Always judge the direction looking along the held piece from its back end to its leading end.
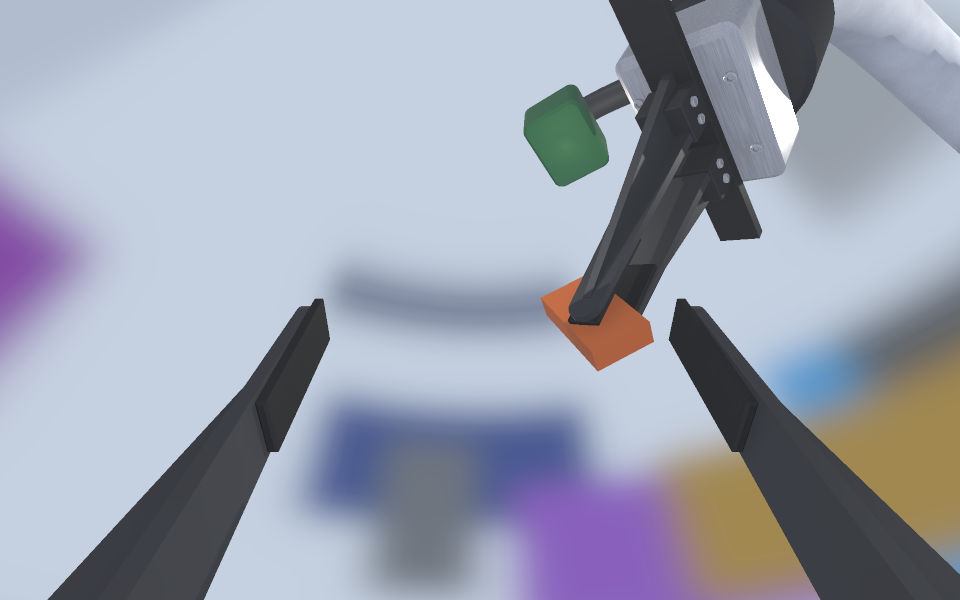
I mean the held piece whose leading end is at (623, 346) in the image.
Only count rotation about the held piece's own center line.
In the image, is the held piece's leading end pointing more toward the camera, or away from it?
toward

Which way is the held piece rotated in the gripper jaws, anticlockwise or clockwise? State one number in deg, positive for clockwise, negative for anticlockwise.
-16
